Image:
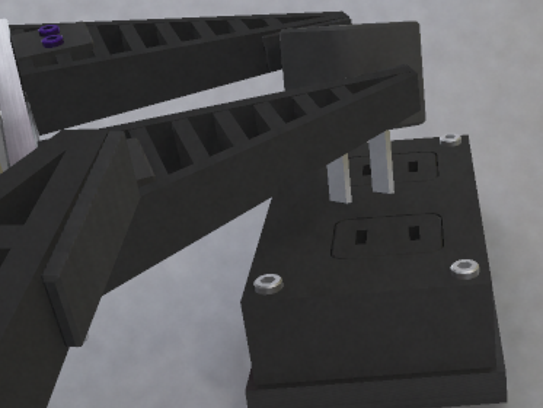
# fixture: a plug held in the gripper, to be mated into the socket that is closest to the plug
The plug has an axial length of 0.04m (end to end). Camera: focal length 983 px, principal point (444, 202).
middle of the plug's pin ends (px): (362, 198)
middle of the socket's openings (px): (387, 235)
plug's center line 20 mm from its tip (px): (355, 112)
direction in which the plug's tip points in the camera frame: [0.06, 0.98, 0.19]
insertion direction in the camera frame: [0.07, 0.91, 0.42]
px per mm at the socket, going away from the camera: 1.9

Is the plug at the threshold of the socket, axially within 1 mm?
no
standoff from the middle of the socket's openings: 10.8 mm
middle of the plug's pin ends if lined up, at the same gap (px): (383, 194)
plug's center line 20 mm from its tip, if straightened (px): (353, 117)
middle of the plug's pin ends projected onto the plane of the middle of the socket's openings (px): (367, 239)

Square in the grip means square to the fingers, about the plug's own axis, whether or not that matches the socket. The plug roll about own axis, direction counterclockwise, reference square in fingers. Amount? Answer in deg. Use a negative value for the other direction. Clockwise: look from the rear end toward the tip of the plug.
18

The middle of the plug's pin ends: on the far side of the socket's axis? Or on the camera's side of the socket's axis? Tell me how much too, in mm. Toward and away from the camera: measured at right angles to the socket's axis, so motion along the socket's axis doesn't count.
1.0 mm to the camera's side

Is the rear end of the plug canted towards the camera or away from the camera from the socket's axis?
away

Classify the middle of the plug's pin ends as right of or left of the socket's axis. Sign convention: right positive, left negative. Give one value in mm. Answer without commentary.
-5.0

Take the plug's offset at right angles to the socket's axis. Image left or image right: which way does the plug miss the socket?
Image left

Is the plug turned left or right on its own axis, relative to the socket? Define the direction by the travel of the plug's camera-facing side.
right

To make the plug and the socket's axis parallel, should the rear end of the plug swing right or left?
left
